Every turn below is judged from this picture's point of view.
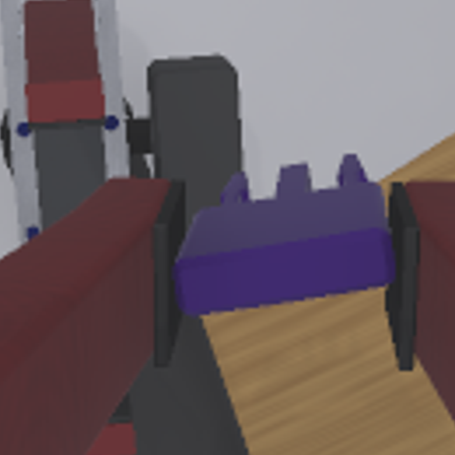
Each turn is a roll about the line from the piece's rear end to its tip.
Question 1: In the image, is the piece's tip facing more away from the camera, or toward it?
Away
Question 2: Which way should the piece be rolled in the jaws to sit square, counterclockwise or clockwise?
Clockwise
